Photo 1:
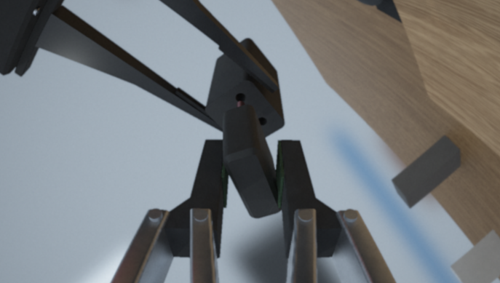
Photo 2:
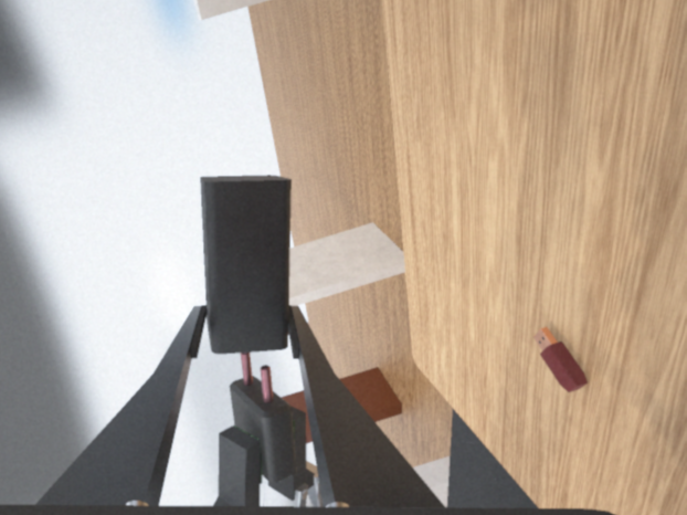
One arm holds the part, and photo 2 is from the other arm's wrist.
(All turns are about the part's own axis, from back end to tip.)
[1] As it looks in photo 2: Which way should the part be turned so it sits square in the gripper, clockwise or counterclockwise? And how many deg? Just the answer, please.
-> 18.8° counterclockwise

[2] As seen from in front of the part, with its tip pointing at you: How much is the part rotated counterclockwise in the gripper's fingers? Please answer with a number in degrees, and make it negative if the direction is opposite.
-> -18.8

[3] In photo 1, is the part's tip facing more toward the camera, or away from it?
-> Away
